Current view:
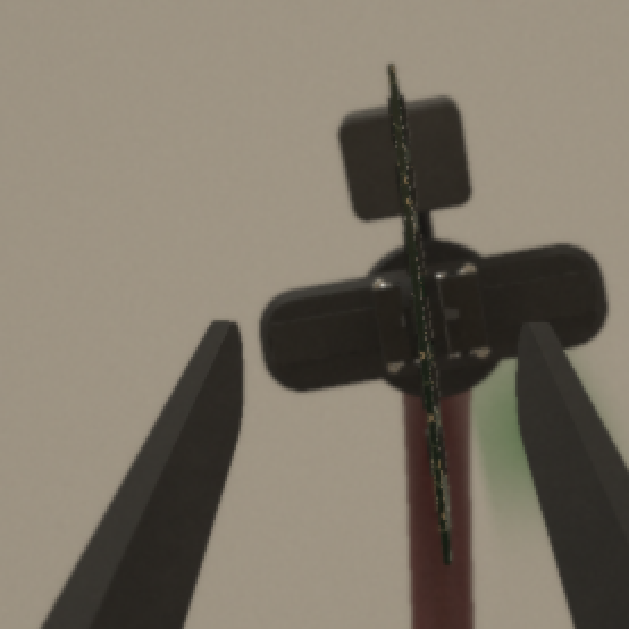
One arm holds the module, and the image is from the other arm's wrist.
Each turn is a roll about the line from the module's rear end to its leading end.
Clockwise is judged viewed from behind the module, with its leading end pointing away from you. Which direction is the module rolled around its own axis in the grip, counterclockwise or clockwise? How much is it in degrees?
3° counterclockwise
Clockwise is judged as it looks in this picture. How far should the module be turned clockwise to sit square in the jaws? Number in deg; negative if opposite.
-3
